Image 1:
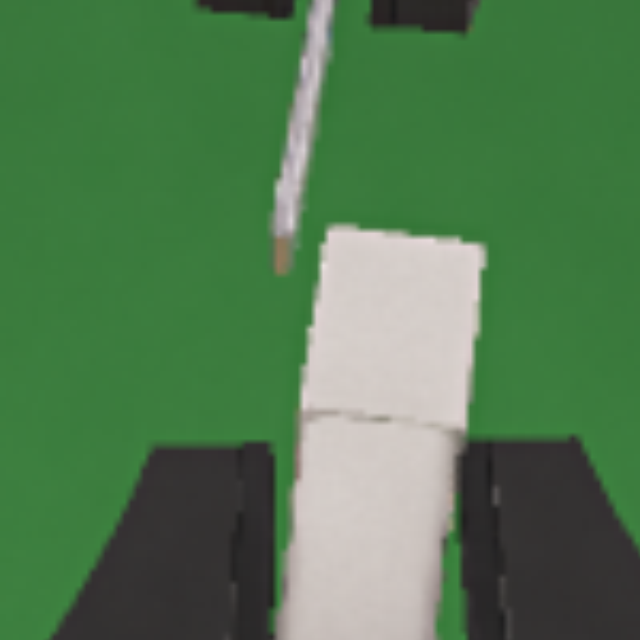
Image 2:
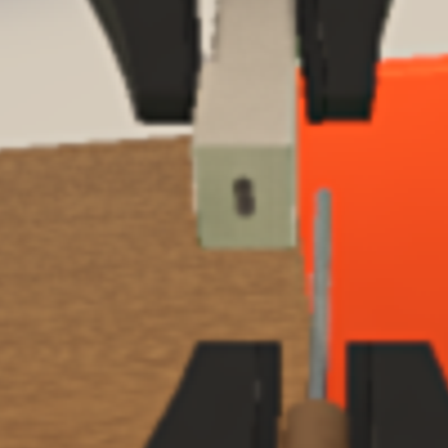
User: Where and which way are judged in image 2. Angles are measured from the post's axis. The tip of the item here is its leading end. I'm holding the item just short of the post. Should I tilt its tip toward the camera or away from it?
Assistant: Toward the camera.

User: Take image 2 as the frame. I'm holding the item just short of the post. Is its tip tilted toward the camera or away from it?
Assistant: Away from the camera.

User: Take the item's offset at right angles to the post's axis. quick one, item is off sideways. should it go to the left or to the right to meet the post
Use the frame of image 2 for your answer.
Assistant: to the right

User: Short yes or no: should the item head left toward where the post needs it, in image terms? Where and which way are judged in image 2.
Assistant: No

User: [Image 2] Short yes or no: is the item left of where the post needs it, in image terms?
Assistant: Yes

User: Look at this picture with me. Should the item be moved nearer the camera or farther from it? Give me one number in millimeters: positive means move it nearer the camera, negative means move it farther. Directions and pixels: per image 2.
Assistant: +1 mm

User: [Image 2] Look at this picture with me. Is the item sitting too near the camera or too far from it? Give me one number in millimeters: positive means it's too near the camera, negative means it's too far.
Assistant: -1 mm
